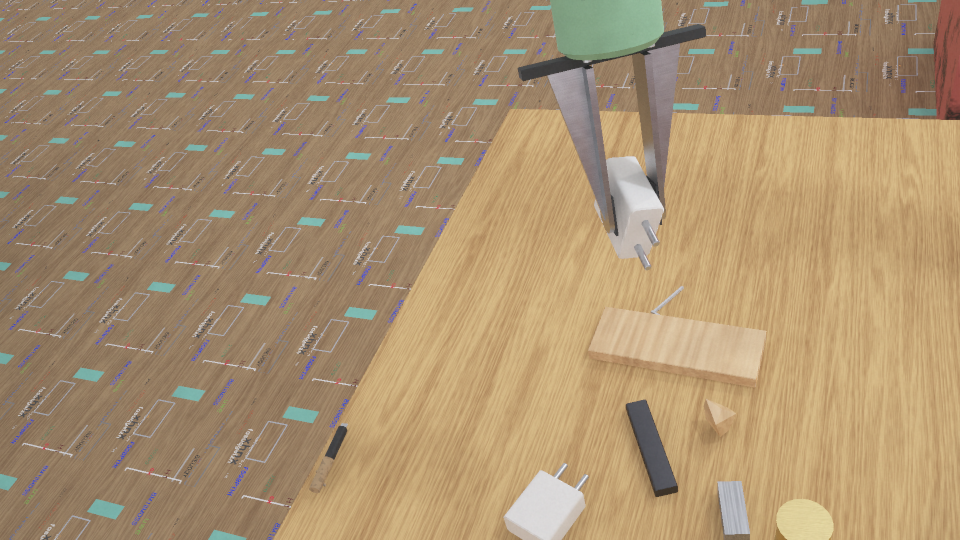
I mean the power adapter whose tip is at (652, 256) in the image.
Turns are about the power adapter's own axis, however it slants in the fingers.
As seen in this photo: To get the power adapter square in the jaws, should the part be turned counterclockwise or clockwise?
counterclockwise
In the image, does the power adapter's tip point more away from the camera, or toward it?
toward
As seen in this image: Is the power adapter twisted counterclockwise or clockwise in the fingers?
clockwise
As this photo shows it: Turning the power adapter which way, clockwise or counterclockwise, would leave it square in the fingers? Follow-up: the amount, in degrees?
counterclockwise, 12.6 deg
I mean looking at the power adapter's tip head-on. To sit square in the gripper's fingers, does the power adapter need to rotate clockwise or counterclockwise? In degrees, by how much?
counterclockwise, 12.6 deg
